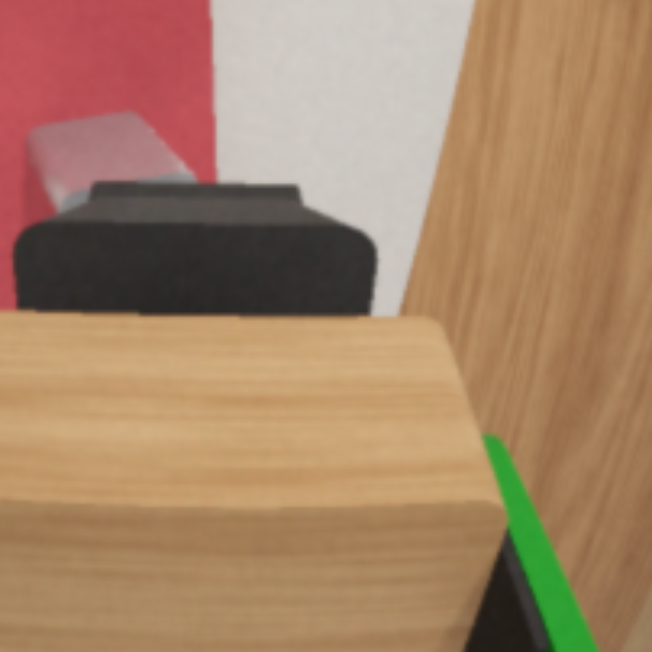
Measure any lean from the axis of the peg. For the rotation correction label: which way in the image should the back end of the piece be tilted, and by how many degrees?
Right, 20°

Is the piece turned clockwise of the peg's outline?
Yes.

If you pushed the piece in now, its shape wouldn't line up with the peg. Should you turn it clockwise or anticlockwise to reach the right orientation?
Turn it anticlockwise.

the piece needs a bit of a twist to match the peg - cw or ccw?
ccw

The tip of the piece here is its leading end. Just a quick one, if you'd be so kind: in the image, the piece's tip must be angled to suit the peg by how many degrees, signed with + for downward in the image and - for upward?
+3°

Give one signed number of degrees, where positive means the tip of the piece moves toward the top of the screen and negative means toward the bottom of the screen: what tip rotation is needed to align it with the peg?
-3

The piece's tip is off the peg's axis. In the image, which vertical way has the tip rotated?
Up

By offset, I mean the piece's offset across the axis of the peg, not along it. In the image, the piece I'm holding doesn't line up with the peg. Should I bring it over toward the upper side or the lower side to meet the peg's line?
lower

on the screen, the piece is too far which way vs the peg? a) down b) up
b

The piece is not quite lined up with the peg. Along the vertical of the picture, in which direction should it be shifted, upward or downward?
Downward

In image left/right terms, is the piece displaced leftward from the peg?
No

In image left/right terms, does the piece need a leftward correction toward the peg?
Yes

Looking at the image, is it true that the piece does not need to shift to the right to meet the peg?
Yes
